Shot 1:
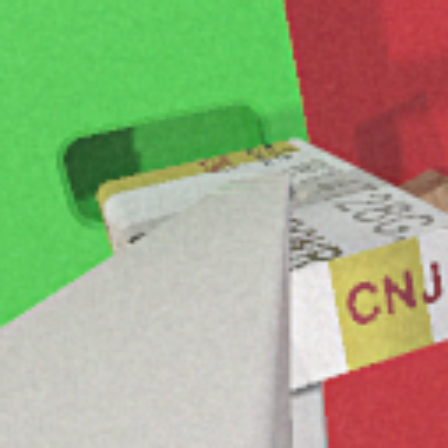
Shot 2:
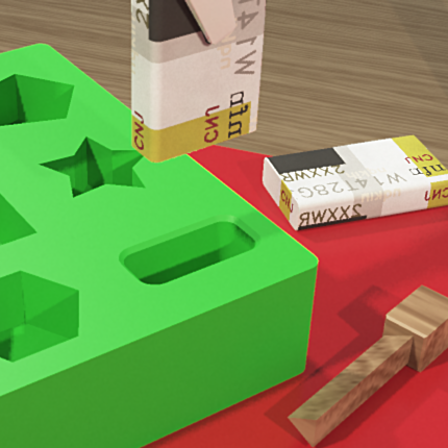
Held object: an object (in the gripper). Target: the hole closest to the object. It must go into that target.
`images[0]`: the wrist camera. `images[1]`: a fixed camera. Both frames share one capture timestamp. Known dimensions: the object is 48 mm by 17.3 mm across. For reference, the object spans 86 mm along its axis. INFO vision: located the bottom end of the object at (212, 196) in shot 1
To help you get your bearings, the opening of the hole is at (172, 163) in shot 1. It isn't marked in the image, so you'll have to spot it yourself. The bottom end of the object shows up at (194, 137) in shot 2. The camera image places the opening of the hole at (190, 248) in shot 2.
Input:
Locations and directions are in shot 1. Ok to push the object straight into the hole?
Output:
Yes. It's lined up and straight, so push it straight in.
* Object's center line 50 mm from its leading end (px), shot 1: (270, 253)
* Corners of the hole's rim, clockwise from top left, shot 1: (58, 143), (258, 100), (275, 181), (82, 228)
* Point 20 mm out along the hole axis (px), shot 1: (185, 176)
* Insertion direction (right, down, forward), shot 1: [-0.39, -0.27, 0.88]
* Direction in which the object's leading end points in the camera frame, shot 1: [-0.40, -0.27, 0.88]
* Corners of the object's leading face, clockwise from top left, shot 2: (130, 144), (232, 112), (258, 130), (153, 164)
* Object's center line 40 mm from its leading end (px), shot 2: (198, 39)
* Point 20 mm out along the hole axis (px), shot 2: (192, 207)
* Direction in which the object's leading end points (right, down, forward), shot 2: [0.00, 0.81, 0.59]
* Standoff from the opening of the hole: 51 mm
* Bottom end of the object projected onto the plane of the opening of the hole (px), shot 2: (190, 246)
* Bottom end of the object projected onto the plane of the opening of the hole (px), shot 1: (174, 158)
